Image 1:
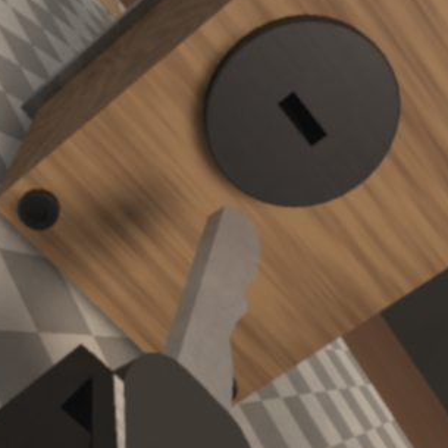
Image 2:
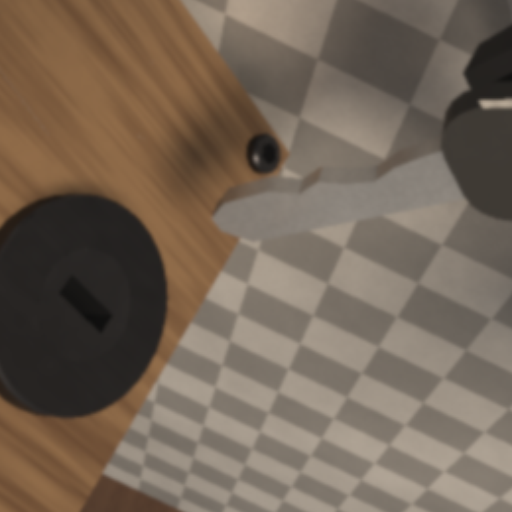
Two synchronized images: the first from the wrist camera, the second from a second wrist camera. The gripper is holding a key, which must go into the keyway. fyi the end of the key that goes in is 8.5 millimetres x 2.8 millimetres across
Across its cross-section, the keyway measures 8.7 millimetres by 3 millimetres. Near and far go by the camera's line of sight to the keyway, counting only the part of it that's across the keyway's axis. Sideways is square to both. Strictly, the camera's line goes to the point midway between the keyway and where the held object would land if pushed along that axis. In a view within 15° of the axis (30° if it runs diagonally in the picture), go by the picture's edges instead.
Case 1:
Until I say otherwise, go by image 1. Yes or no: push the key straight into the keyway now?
No. Swing the key's rear end 15 degrees right, pivoting on its tip. Shift the key 13.2 mm right and 4.8 mm towards the camera. Then slide it straight in.
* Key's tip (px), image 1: (239, 221)
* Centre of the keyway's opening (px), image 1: (302, 119)
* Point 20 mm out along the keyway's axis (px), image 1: (331, 168)
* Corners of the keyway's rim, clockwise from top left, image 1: (276, 103), (293, 90), (327, 134), (311, 147)
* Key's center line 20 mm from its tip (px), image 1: (215, 315)
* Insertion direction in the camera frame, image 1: [0.00, -0.44, 0.90]
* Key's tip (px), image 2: (219, 216)
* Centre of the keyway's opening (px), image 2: (86, 304)
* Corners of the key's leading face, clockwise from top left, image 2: (217, 202), (226, 215), (221, 231), (211, 218)
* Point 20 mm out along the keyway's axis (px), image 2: (197, 308)
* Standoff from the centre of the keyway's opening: 15.1 mm
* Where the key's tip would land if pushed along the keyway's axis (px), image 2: (138, 219)
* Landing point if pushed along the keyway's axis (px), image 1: (230, 179)
